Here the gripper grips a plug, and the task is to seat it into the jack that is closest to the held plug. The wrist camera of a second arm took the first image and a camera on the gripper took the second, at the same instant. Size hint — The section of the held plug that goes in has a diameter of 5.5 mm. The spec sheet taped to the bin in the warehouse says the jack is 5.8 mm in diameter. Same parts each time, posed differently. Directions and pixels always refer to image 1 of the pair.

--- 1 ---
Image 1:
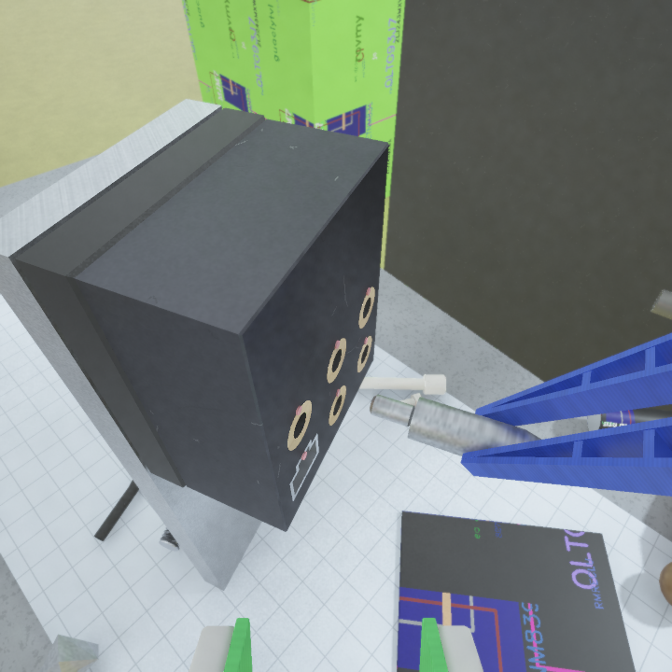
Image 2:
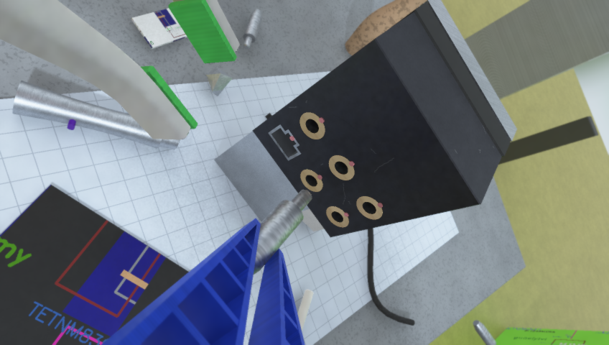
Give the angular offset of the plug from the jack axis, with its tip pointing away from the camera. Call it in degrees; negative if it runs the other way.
-1.0
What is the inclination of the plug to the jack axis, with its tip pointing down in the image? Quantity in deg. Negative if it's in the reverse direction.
+1.6
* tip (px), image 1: (371, 403)

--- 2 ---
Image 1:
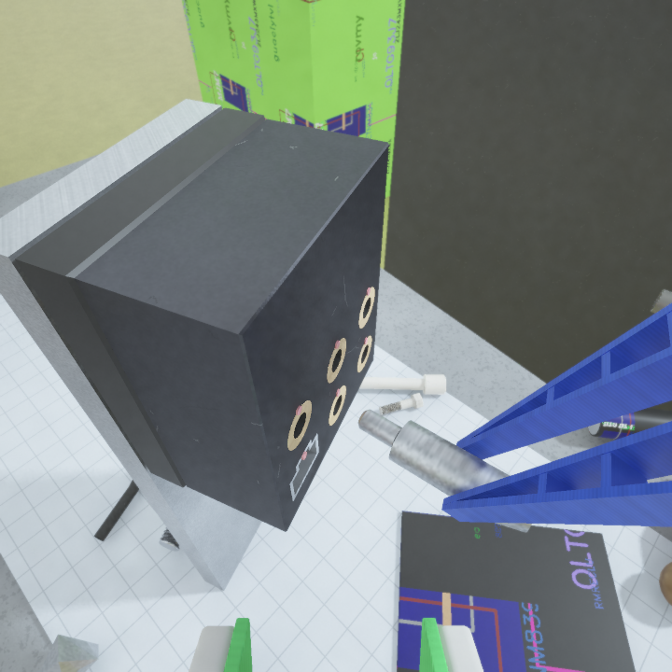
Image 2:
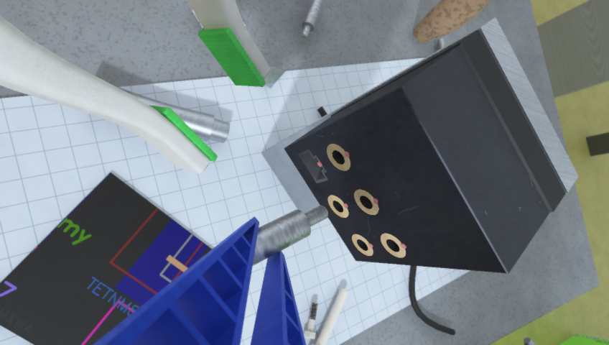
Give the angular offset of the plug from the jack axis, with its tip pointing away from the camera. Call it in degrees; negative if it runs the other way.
+7.0
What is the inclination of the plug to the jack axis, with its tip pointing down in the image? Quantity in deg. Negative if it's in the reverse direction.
-9.8
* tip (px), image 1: (362, 417)

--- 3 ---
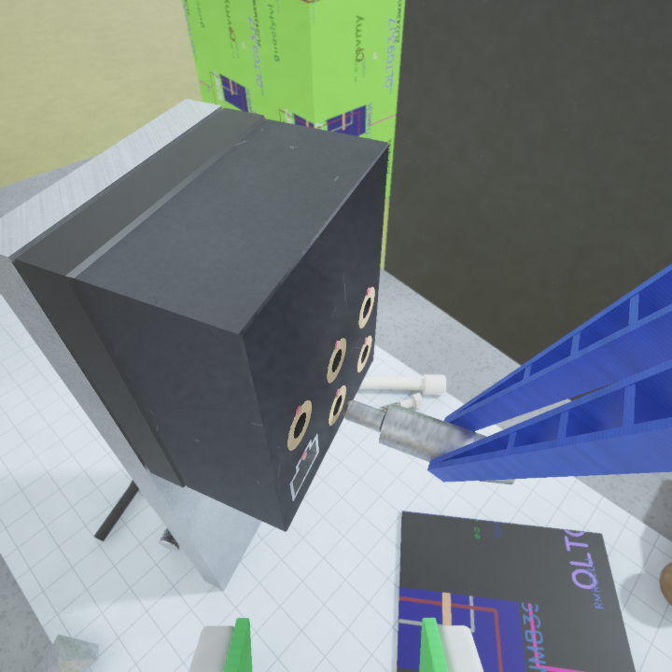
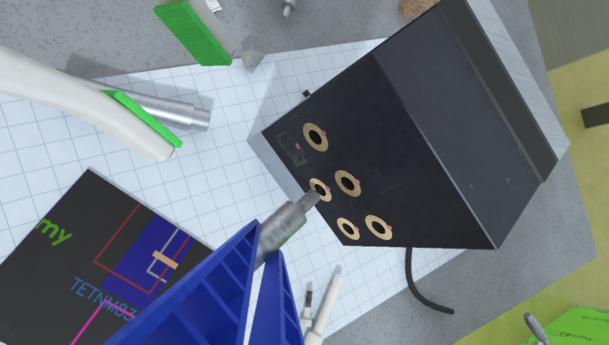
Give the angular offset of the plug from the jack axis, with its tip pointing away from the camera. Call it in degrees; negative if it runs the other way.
0.0
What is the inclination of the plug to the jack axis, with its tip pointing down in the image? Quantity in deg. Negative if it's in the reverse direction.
0.0
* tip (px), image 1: (346, 408)

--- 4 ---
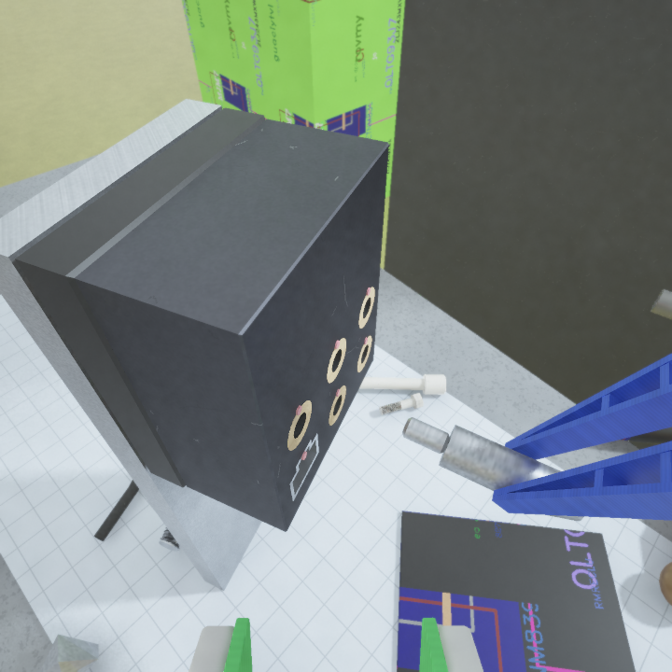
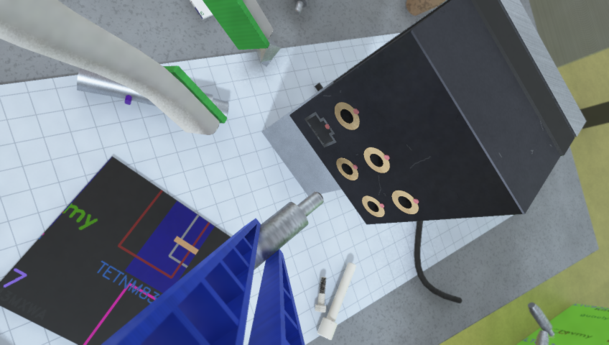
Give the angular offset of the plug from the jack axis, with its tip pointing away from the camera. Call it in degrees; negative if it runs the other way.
-2.7
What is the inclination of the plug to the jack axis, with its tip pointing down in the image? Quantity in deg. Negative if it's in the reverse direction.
-4.6
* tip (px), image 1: (405, 425)

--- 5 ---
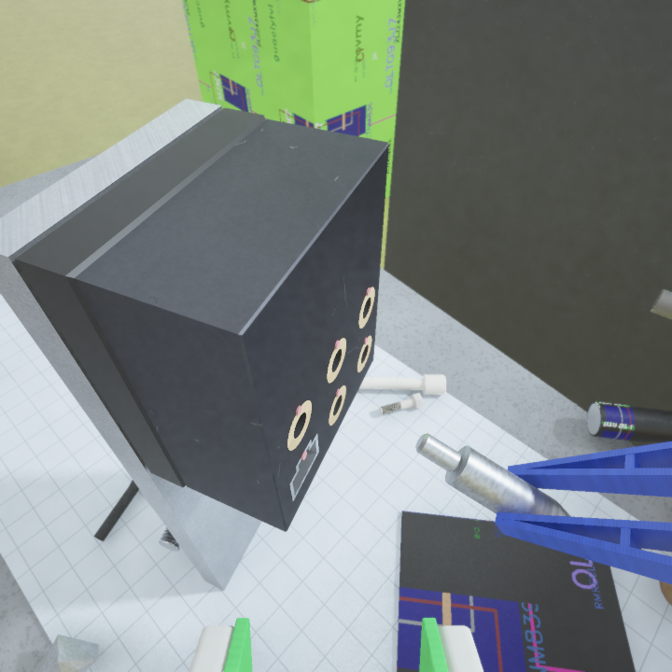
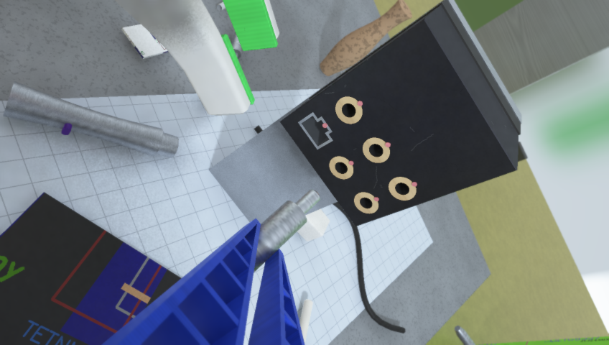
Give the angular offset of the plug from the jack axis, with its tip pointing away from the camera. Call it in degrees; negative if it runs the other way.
-18.4
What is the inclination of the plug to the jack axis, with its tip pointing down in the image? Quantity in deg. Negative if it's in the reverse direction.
-11.5
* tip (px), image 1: (419, 441)

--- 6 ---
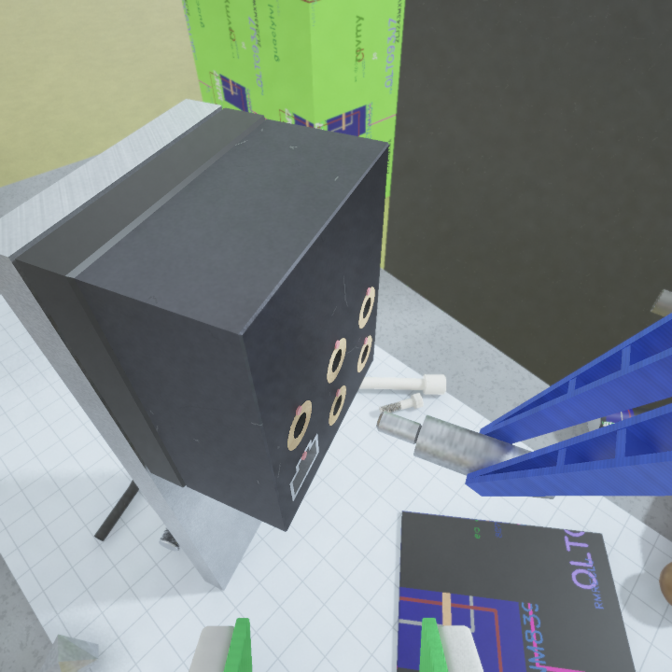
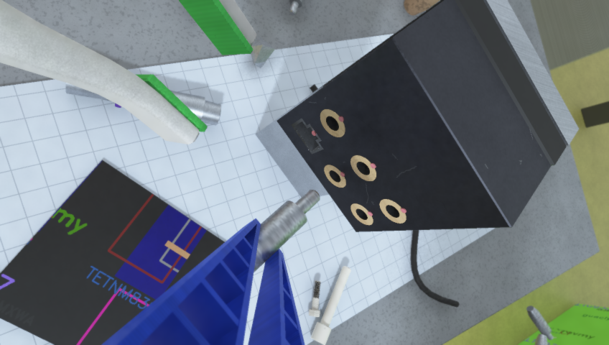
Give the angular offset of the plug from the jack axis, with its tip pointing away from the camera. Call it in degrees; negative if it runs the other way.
+0.2
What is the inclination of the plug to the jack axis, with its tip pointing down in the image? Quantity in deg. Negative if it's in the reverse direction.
0.0
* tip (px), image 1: (378, 420)
